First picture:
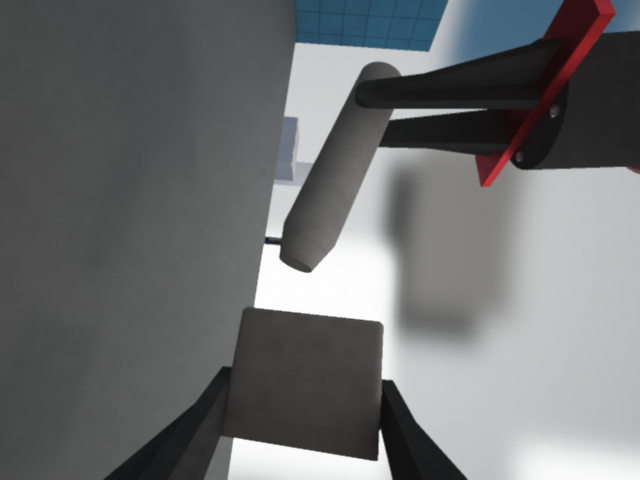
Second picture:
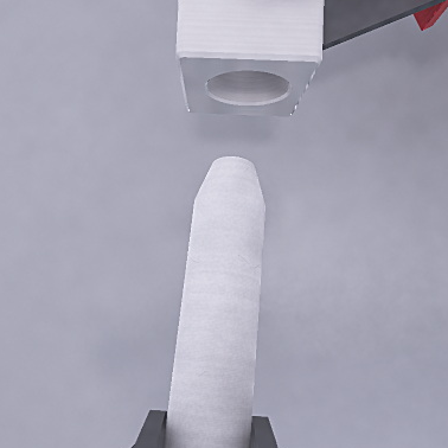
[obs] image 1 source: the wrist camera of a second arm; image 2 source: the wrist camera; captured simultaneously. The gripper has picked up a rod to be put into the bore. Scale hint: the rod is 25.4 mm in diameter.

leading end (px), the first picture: (295, 264)
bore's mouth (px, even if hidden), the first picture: (319, 322)
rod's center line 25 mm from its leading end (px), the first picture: (317, 217)
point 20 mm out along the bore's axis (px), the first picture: (325, 273)
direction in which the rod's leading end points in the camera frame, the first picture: [-0.40, 0.84, -0.37]
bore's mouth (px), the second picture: (247, 89)
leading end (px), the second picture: (233, 167)
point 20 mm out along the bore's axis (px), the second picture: (245, 147)
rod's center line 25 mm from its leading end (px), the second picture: (227, 230)
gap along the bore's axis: 24 mm
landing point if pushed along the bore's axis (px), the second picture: (236, 104)
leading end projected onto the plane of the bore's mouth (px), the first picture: (287, 320)
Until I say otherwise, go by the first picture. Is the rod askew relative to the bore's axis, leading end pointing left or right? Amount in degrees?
16° left
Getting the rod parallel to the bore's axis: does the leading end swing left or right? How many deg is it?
16° right
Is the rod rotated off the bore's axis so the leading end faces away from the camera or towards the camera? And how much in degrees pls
1° towards
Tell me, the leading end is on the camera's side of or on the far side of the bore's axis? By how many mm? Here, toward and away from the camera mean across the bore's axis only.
5 mm to the far side
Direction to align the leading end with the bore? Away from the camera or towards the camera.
towards
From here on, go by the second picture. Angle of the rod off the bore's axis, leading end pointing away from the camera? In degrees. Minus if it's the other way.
16
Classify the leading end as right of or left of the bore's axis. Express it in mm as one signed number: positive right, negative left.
-4
